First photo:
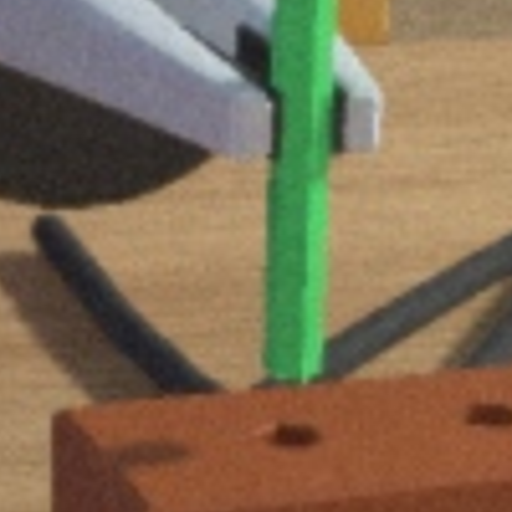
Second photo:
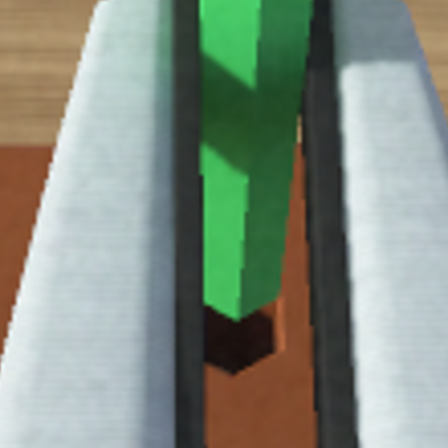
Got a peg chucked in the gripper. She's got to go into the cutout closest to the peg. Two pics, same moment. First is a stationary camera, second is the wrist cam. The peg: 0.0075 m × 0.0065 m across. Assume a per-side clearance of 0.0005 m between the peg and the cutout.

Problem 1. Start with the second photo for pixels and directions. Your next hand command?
It's lined up and straight, so push it straight in.
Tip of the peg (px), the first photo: (291, 372)
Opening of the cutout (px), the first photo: (289, 435)
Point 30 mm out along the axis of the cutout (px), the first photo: (297, 206)
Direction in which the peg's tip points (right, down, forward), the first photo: [-0.07, 0.86, 0.50]
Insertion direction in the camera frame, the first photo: [-0.07, 0.86, 0.50]
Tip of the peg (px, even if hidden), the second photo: (236, 278)
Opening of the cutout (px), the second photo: (232, 324)
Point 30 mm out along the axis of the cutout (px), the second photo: (243, 141)
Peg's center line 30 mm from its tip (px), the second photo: (249, 74)
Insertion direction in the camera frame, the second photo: [-0.03, 0.54, 0.84]
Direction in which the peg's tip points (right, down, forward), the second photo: [-0.03, 0.54, 0.84]
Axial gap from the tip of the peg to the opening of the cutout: 8.6 mm
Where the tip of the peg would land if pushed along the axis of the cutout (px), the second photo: (233, 323)
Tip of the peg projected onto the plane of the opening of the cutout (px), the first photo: (288, 435)

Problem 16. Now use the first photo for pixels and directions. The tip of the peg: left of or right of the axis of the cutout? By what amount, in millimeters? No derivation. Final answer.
Left, 0.1 mm
